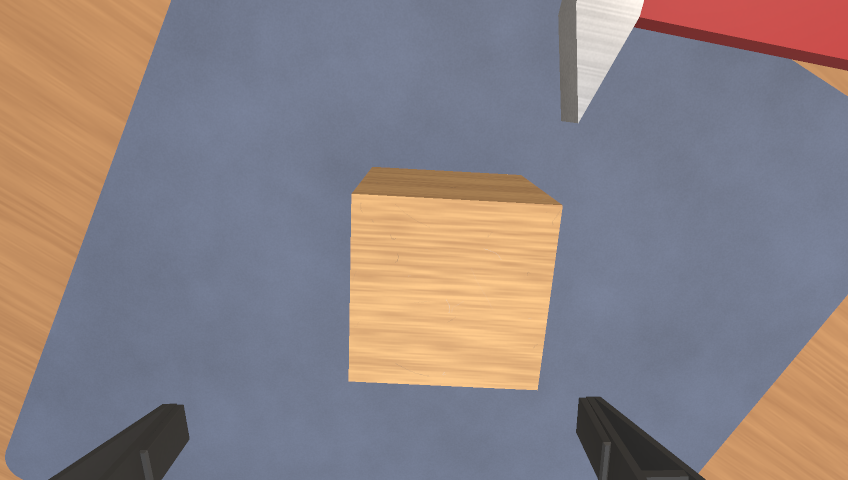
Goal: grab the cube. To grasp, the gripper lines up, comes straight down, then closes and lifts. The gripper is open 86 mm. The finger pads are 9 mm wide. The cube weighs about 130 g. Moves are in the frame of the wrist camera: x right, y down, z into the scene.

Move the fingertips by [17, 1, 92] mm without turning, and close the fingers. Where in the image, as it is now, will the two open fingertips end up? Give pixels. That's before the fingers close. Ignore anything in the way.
[339, 340] and [548, 336]

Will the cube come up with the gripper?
No
